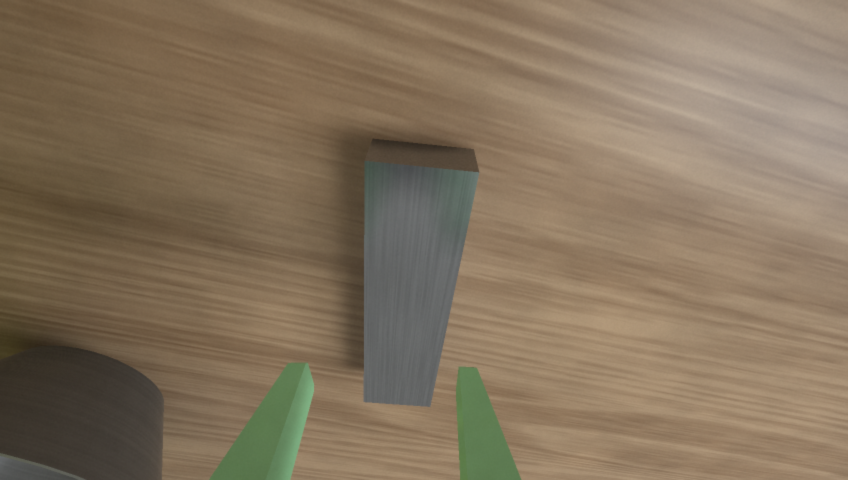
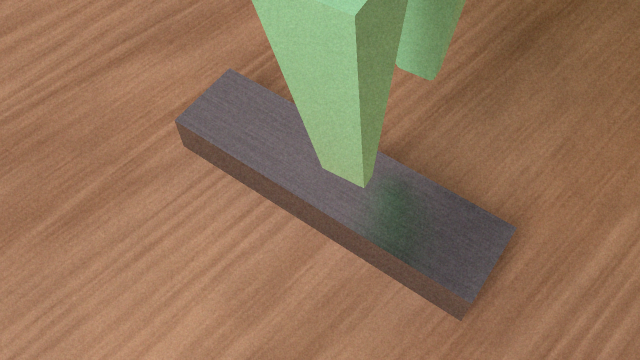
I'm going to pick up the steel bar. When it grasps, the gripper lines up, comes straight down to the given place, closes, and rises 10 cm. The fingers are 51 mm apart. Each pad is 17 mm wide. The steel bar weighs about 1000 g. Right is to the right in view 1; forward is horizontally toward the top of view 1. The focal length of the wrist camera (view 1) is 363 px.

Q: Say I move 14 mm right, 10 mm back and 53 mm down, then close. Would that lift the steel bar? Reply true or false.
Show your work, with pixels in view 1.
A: Open fingertips: [372, 288] and [478, 291]
Their height above the table: 11 mm
Way in: a finger hits the steel bar at [371, 313].
Answer: false

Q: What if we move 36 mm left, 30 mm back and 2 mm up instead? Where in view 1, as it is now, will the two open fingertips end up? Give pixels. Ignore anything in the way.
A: [232, 422] and [361, 425]

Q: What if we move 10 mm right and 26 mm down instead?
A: [351, 317] and [477, 320]
